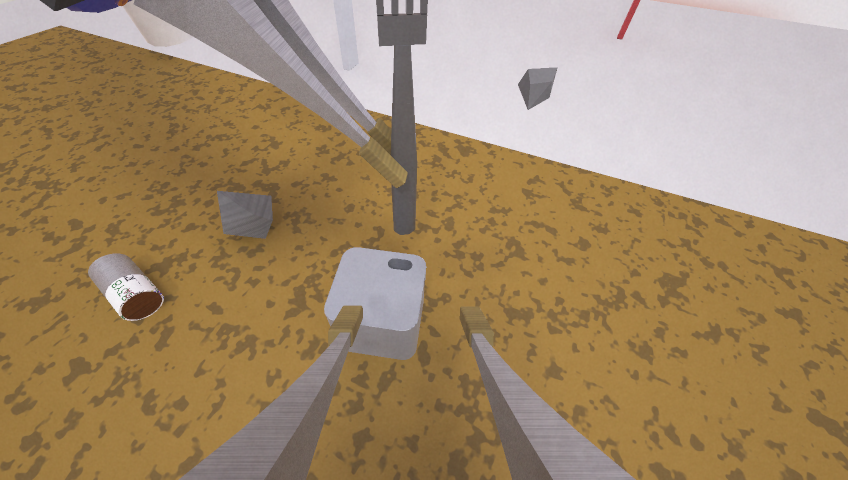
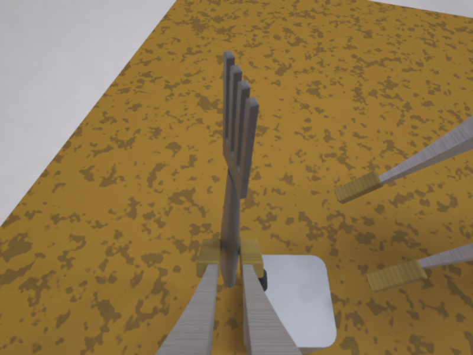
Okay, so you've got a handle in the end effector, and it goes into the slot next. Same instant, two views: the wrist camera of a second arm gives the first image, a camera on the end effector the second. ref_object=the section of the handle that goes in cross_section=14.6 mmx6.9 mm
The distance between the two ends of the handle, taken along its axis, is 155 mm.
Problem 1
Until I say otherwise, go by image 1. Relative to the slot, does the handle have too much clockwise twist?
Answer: No.
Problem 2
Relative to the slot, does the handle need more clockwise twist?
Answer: Yes.
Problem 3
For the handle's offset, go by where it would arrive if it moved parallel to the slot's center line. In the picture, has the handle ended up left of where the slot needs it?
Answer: No
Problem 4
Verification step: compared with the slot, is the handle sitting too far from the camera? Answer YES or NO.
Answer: YES
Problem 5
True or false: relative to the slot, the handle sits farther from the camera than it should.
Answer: True
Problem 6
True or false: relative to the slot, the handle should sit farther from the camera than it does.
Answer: False
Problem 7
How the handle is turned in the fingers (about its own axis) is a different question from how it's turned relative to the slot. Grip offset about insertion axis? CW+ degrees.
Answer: -18°
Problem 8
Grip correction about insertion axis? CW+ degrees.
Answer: +18°
